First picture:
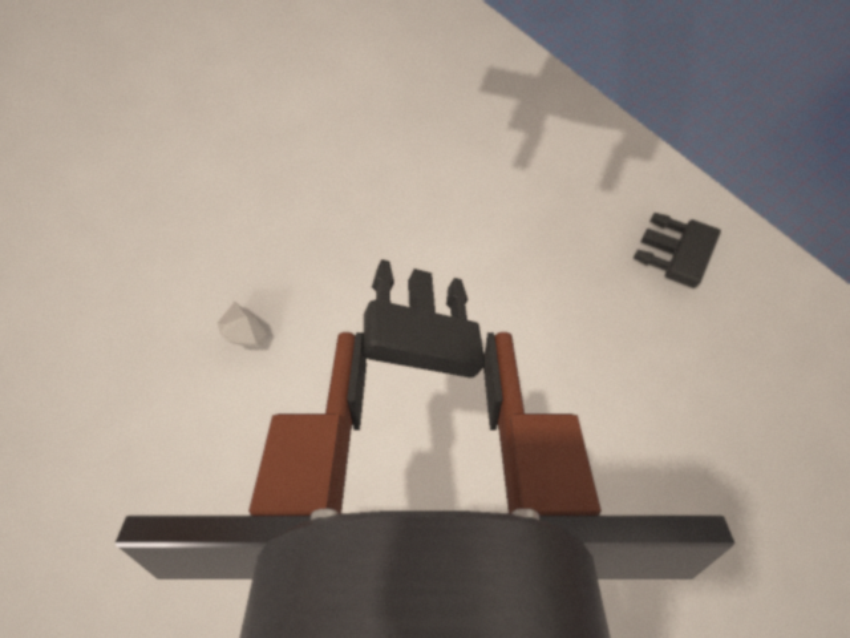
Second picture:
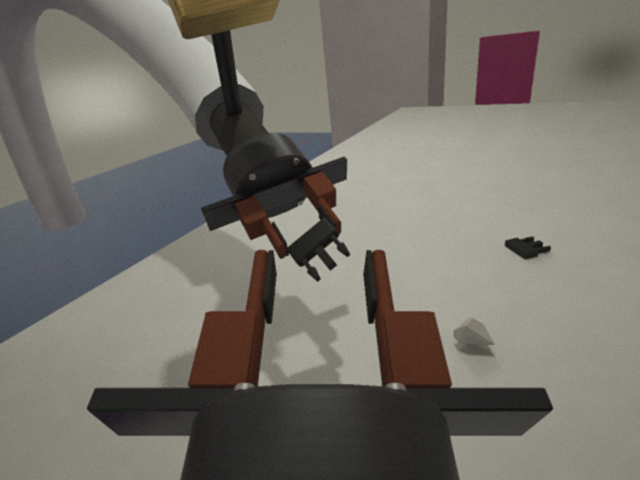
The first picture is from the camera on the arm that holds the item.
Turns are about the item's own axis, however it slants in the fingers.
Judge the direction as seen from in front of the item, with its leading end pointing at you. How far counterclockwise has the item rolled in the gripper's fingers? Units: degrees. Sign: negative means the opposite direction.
22

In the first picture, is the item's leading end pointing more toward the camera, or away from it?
away

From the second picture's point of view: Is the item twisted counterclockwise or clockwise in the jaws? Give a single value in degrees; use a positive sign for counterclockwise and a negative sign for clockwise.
22
